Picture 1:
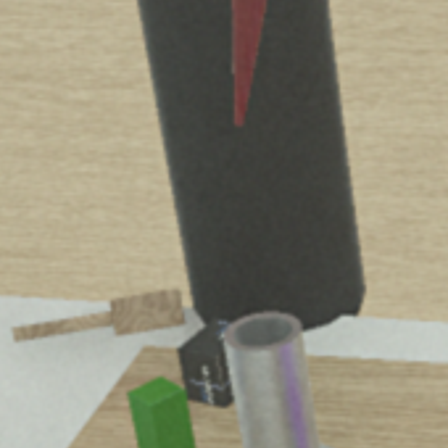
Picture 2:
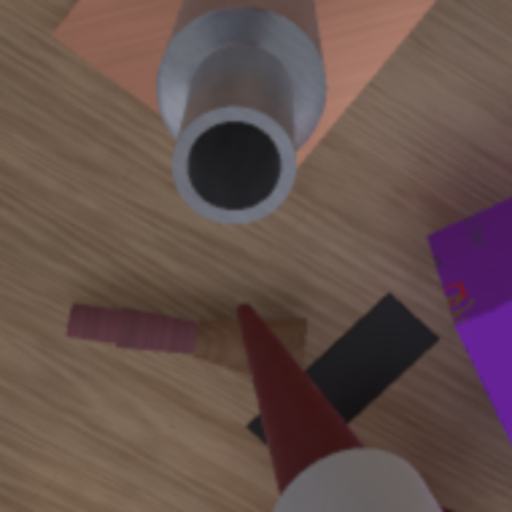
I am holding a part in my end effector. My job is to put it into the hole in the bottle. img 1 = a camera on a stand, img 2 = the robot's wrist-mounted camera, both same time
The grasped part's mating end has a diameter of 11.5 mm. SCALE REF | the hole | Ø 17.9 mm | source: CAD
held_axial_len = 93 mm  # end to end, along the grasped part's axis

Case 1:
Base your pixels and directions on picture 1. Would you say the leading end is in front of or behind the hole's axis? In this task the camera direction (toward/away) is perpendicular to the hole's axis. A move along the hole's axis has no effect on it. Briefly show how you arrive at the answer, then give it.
Picture 1: leading end at [238, 124], hole at [262, 331]
Picture 2: leading end at [244, 310], hole at [234, 166]
Let g be the gap along the axis, d the offset away from picture 1's camera, and s the offset to the right in picture 1
s ≈ 3.1 mm
In picture 1 it looks 59.2 mm out along the axis: 0.88 g + 0.48 d = 59.2
In picture 2 it looks 19.0 mm out along the axis: 0.34 g - 0.94 d + 0.04 s = 19.0
Solving: g = 65.3 mm, d = 3.6 mm
Final answer: Behind

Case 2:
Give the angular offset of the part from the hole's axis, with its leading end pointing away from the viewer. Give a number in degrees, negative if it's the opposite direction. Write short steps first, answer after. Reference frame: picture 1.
If it were straight, the part would be seen about 67° from end-on
It's seen about 70° from end-on
Its back end leans 70 - 67 = 3° away from the viewer, so its leading end points toward the viewer
Final answer: -3

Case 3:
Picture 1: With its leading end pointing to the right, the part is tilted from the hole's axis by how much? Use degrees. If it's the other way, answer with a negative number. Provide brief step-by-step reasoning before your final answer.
Leading end at [238, 124]
30 mm back along its center line: [247, 21]
If it were straight, that would be at [222, 24]
The difference has a component of 25.0 px to the right
At about 3.62 px/mm, that's 25.0 / 3.62 = 6.9 mm
Its back end leans asin(6.9 / 30) = 13° that way, so its leading end points to the left
Final answer: -13

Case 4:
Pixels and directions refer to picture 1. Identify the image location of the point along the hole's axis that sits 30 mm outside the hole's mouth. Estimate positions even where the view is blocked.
[247, 242]

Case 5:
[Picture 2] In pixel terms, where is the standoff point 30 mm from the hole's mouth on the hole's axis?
[228, 229]

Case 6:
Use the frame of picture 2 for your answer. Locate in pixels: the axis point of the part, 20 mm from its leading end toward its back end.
[280, 383]

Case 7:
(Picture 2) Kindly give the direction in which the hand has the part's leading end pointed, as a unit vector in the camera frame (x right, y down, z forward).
[-0.30, -0.19, 0.94]

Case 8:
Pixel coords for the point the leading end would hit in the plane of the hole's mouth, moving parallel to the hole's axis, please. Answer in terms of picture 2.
[253, 149]

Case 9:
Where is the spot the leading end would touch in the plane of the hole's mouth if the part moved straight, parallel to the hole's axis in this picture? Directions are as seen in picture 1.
[271, 324]
